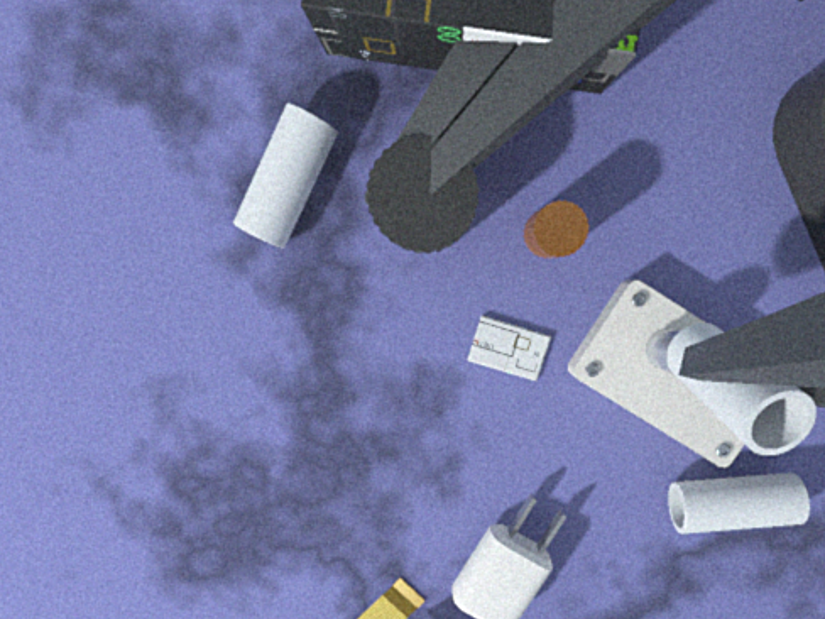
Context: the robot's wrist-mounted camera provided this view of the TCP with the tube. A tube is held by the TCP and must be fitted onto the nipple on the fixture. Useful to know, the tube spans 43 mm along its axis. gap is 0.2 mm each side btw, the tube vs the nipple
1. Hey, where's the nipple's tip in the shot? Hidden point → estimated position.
(683, 354)
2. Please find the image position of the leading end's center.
(695, 350)
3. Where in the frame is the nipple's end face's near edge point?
(667, 349)
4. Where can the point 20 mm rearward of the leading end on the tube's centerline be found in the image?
(730, 380)
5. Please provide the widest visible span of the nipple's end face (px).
36
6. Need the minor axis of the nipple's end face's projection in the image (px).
33
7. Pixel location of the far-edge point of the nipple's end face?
(699, 360)
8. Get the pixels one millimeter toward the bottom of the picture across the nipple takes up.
3.1
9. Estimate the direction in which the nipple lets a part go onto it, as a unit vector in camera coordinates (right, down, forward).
[0.01, -0.16, 0.99]
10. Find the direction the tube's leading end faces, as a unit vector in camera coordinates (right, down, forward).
[-0.13, -0.45, 0.88]
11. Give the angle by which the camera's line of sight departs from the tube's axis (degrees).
38
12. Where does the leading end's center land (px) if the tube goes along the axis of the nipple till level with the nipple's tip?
(681, 346)
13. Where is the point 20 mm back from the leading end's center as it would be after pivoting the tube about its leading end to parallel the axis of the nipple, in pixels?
(723, 359)
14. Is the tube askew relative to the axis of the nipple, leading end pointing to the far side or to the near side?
near side
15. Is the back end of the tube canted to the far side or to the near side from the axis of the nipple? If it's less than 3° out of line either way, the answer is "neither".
far side
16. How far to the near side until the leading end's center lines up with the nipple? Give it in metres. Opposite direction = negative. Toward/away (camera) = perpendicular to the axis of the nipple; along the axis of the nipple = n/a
-0.0016
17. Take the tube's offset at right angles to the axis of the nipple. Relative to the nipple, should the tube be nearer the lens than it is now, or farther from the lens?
Farther
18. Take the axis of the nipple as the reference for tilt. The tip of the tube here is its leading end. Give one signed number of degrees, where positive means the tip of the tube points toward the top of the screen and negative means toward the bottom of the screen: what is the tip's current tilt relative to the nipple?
14
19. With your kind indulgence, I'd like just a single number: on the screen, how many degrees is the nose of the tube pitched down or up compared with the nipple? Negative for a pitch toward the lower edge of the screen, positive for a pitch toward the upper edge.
+14°
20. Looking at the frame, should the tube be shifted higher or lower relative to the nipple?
Lower
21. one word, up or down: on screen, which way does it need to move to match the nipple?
down
